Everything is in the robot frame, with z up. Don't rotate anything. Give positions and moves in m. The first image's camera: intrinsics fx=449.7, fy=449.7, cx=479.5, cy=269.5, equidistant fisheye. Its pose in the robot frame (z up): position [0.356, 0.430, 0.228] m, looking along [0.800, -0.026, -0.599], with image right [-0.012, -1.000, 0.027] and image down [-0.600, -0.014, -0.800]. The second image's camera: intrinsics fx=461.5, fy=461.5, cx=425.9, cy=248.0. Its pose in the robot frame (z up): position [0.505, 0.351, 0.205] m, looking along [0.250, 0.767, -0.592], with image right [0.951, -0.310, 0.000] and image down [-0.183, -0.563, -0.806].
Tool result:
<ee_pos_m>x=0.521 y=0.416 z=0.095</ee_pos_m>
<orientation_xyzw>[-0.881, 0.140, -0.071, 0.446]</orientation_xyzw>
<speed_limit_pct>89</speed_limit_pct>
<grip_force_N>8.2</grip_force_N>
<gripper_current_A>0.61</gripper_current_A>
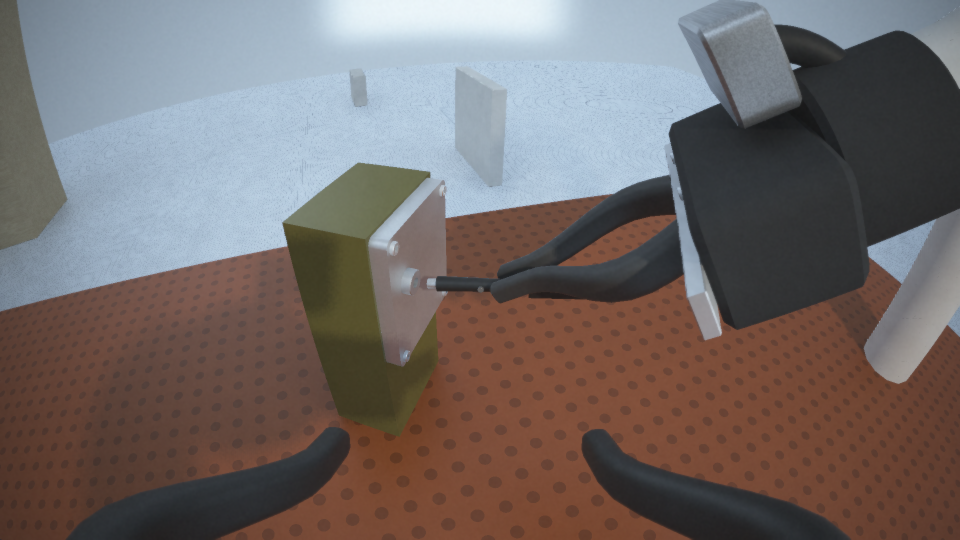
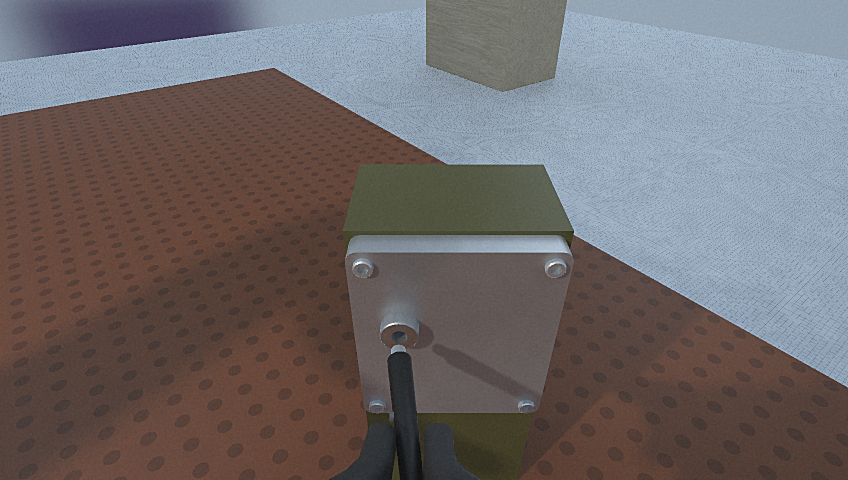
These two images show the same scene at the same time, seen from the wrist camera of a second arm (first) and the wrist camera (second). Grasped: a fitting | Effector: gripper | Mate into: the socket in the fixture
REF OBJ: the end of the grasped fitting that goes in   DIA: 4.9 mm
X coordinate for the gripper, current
0.521 m
